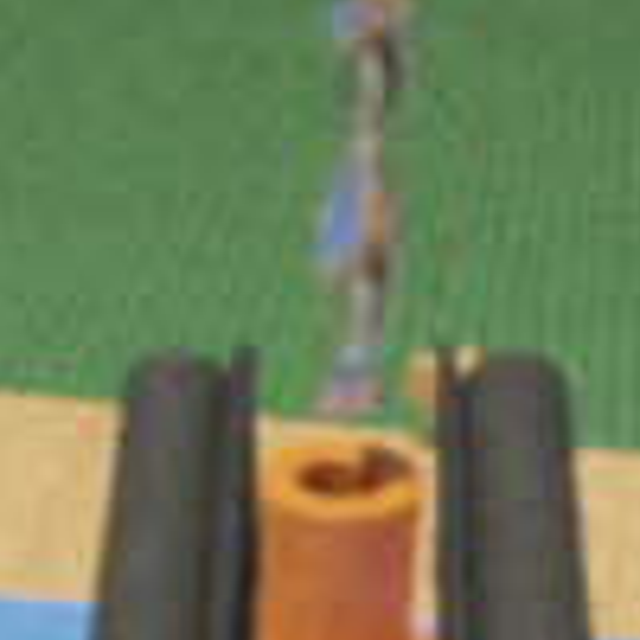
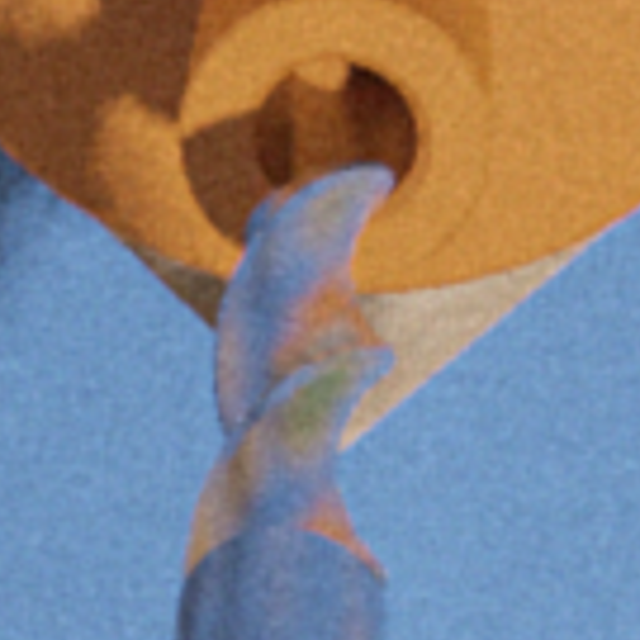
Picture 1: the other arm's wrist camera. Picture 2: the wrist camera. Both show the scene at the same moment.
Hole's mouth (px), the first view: [340, 475]
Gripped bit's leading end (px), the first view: [349, 405]
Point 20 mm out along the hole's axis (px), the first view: [348, 323]
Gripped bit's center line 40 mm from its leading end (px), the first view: [364, 85]
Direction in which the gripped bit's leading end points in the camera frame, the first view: [-0.05, 0.91, 0.41]
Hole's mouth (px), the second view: [335, 143]
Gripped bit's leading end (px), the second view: [317, 207]
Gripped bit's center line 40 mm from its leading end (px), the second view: [291, 509]
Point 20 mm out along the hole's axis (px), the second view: [323, 271]
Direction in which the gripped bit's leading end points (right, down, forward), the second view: [0.02, -0.45, 0.89]
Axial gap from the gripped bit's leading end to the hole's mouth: 8.9 mm
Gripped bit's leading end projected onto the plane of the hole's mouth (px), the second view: [323, 153]
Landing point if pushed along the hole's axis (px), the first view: [346, 472]
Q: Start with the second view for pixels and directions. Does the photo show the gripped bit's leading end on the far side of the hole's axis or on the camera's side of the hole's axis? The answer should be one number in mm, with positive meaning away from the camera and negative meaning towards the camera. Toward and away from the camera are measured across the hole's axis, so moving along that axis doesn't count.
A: 0.7
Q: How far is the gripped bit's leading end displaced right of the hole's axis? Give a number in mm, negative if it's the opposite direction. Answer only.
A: -0.7
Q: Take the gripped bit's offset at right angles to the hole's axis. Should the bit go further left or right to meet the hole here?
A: right
